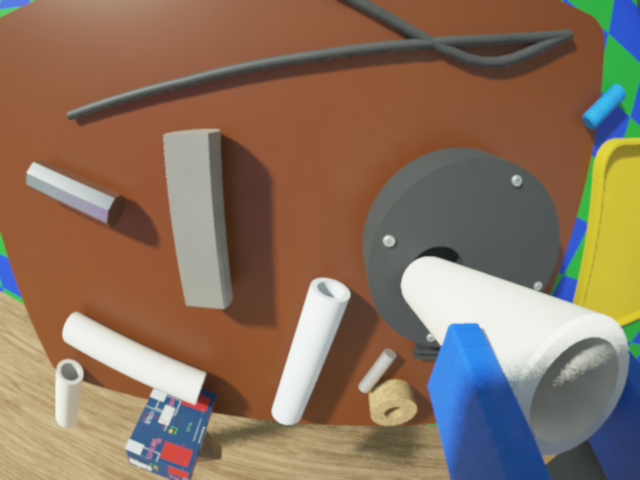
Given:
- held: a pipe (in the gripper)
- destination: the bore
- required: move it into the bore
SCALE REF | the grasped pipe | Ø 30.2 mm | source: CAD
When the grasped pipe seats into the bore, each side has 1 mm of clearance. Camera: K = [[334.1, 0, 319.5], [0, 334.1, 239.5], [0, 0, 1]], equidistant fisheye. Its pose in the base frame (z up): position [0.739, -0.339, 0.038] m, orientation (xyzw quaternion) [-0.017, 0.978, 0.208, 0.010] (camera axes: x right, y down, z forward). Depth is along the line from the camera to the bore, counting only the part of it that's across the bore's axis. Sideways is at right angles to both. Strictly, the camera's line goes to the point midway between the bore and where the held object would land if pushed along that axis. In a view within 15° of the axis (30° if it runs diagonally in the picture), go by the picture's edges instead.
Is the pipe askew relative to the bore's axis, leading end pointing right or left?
left

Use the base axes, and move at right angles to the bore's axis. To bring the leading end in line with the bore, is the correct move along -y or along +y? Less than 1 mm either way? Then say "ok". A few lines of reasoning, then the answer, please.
Move right ≈ 6.8 mm, along [-0.83, -0.56, 0.00]
Move to the far side ≈ -0.4 mm, along [-0.56, 0.83, 0.00]
y: 6.8 × -0.56 + -0.4 × 0.83 = -4.1 mm
Answer: -y

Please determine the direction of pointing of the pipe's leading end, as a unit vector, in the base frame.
[-0.07, 0.37, -0.92]

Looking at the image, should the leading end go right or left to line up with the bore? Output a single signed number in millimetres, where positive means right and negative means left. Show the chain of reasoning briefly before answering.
Leading end at [428, 284], bore at [436, 272]
Gap along the axis ≈ 5.9 mm
Pushed straight in, it lands at [426, 279]
Its miss has a component of 12.1 px left
Scale that way ≈ 1.79 px/mm
Offset = 12.1 / 1.79 = 6.8 mm
Answer: 6.8

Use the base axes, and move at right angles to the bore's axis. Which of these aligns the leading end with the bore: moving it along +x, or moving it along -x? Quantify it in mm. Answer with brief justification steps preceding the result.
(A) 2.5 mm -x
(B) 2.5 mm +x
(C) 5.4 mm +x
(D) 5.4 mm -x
Move right ≈ 6.8 mm, along [-0.83, -0.56, 0.00]
Move to the far side ≈ -0.4 mm, along [-0.56, 0.83, 0.00]
x: 6.8 × -0.83 + -0.4 × -0.56 = -5.4 mm
Answer: D

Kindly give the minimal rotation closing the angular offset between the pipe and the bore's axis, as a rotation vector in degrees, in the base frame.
[-22, -4, 0]

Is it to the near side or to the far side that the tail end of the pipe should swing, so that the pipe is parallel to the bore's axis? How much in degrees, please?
far side, 21 degrees

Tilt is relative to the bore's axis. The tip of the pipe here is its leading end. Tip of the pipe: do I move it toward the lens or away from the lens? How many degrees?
Toward the lens, 21°
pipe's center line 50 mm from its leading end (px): [457, 304]
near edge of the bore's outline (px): [425, 250]
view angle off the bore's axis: 35 degrees
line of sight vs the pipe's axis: 17 degrees
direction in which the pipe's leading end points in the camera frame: [0.09, -0.03, 1.00]
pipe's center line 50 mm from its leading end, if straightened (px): [457, 346]
